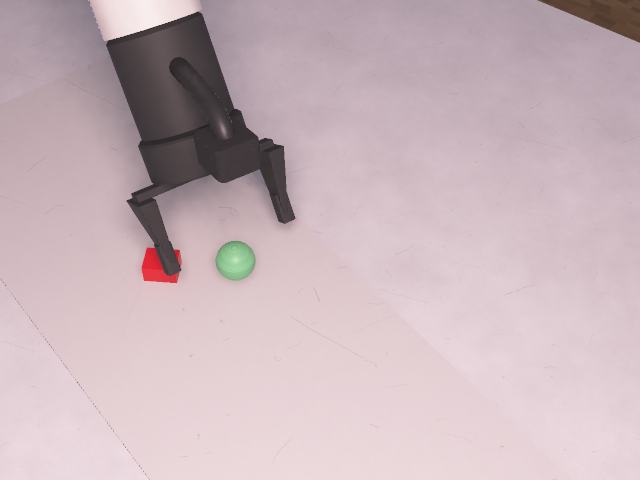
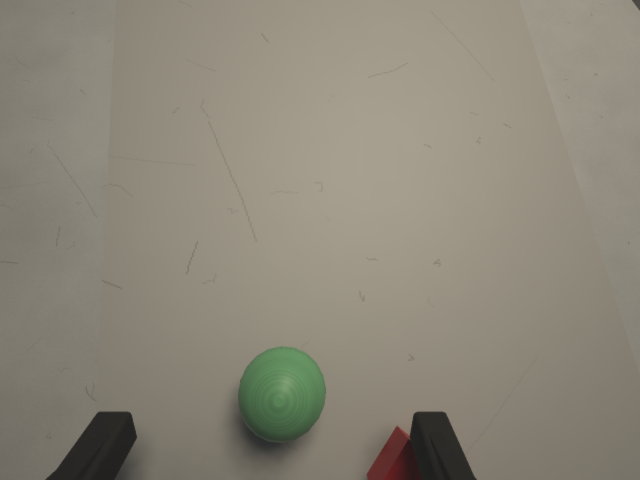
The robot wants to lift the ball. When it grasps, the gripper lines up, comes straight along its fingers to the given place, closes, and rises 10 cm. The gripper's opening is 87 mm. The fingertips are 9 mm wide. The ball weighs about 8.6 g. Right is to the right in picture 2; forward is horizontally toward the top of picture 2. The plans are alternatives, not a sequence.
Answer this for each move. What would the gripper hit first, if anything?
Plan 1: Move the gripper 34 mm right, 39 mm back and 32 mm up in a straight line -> Nothing
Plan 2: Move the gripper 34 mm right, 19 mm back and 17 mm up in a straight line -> Nothing
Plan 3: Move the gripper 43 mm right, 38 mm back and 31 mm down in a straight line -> The block
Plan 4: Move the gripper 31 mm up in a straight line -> Nothing
